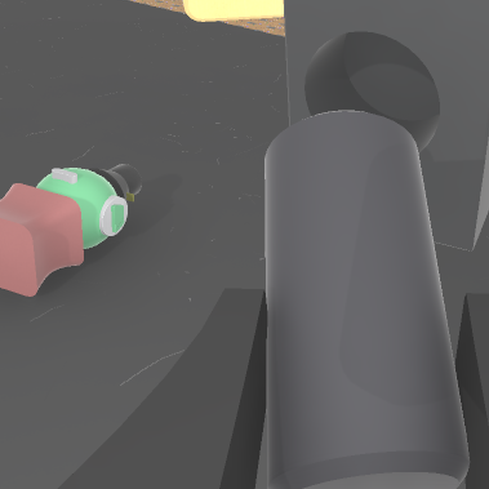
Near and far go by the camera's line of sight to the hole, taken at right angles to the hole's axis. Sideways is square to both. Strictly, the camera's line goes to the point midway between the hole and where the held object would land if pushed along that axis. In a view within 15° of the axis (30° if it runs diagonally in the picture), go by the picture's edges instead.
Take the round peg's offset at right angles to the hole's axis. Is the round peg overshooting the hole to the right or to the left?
right

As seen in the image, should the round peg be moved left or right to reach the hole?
Left

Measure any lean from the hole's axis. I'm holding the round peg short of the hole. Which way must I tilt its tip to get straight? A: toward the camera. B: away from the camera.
B

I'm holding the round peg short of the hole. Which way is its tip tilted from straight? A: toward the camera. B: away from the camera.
A

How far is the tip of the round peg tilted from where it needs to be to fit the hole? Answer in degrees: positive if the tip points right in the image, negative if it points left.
-33°

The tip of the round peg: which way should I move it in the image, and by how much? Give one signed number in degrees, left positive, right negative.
-33°

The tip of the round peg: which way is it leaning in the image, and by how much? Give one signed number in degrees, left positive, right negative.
33°
